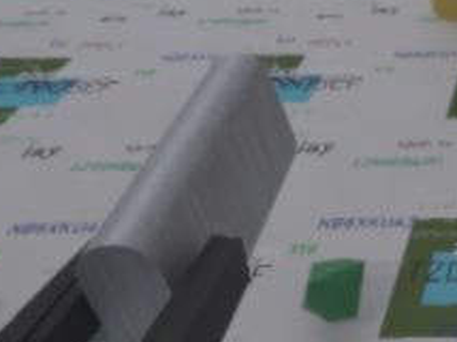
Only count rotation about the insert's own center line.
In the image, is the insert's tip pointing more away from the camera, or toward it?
Away
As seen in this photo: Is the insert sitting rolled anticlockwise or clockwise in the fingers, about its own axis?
Anticlockwise
